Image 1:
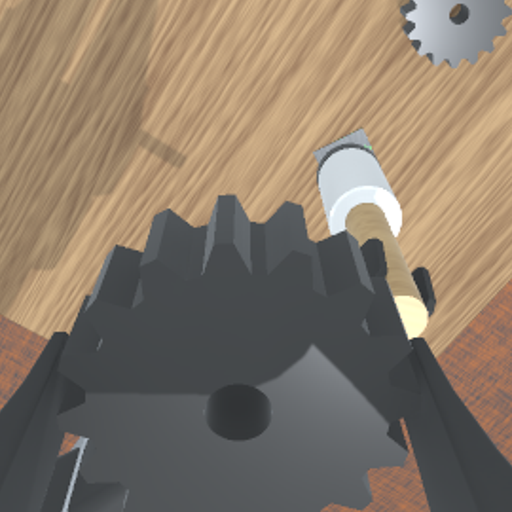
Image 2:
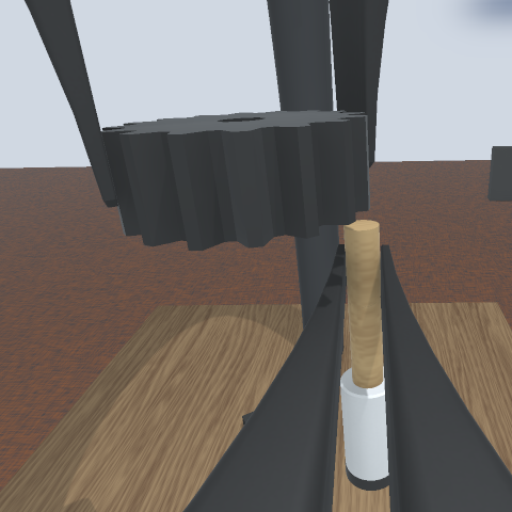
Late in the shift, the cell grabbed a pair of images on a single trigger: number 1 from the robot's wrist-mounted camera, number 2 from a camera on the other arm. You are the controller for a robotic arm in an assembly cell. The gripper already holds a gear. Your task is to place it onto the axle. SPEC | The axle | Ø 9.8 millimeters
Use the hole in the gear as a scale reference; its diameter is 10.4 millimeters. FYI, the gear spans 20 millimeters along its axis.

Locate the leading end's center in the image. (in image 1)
[239, 347]
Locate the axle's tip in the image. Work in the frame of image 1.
[401, 319]
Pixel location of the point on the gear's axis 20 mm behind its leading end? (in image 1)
[238, 412]
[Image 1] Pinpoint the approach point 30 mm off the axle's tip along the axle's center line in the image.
[434, 411]
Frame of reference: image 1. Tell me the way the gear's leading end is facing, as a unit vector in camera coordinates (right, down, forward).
[0.00, -0.48, 0.88]
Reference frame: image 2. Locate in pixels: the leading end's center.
[253, 208]
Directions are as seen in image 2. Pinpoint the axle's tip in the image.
[361, 225]
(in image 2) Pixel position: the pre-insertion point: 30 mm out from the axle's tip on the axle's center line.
[356, 110]
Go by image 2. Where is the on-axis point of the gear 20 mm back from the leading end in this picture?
[241, 120]
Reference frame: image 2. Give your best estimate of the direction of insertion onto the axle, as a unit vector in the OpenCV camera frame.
[0.04, 0.94, 0.35]
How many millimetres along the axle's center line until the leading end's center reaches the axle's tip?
10.0 mm
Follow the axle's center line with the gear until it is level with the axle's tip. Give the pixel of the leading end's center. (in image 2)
[258, 248]
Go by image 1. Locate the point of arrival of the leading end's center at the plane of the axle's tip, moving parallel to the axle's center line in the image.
[239, 320]
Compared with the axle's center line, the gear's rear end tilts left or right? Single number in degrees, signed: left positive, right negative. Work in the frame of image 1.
0
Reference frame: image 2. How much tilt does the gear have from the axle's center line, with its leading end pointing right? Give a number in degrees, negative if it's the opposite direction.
0
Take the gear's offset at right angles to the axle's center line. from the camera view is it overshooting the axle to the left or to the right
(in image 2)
to the left
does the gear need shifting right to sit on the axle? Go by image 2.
yes
